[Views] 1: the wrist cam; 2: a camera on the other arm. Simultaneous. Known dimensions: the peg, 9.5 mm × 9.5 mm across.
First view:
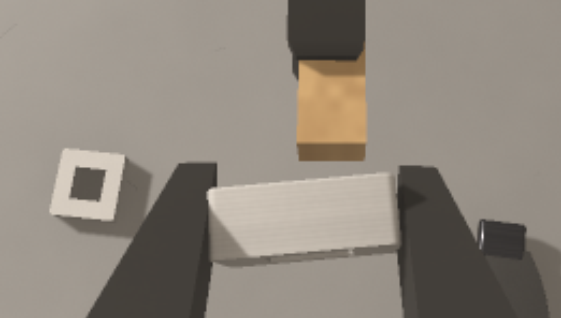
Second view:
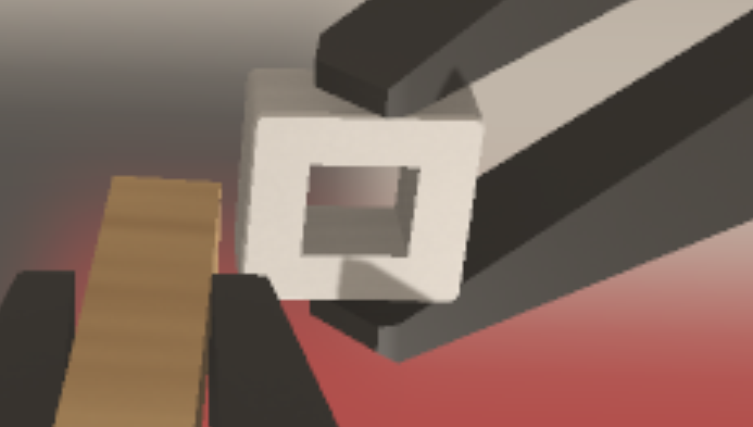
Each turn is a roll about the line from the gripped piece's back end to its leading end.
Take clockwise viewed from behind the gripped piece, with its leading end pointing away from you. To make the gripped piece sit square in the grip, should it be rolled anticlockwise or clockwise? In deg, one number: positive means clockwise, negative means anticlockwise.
3
